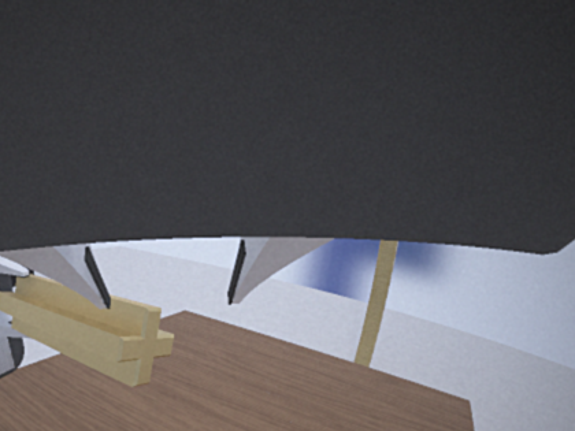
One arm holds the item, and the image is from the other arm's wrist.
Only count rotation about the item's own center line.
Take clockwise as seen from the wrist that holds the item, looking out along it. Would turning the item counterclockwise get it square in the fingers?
No
